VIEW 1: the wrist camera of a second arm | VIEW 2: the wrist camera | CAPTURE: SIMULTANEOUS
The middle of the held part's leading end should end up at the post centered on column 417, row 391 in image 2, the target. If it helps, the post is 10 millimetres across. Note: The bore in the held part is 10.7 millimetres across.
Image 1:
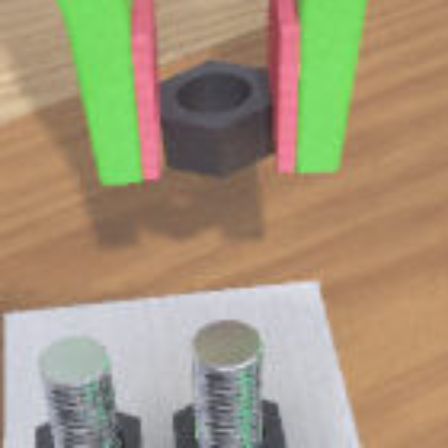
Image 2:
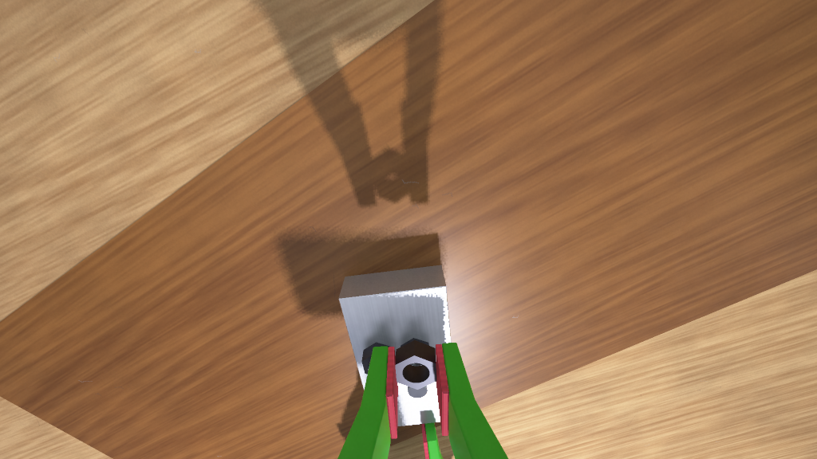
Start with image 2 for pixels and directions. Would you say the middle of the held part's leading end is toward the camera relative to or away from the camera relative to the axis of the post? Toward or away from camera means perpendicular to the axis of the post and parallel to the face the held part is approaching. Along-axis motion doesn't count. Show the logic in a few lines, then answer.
Image 2: leading end at [416, 356], post at [417, 391]
Image 1: leading end at [218, 144], post at [226, 343]
Let g be the gap along the axis, d the offset away from image 2's camera, and s the offset to the right in image 2
s ≈ 0.2 mm
In image 2 it looks -13.1 mm out along the axis: 0.79 g + 0.61 d = -13.1
In image 1 it looks 29.5 mm out along the axis: 0.71 g - 0.7 d + 0.02 s = 29.5
Solving: g = 8.9 mm, d = -33.1 mm
=> toward
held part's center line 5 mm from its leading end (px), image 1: [215, 114]
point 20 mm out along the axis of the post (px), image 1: [224, 226]
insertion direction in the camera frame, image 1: [0.08, 0.64, 0.76]
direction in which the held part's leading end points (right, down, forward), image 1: [0.13, 0.66, 0.74]
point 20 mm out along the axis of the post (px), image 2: [419, 432]
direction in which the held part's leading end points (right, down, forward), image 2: [0.03, -0.41, 0.91]
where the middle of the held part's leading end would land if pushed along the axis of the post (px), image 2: [415, 340]
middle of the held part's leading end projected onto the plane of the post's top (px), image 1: [219, 192]
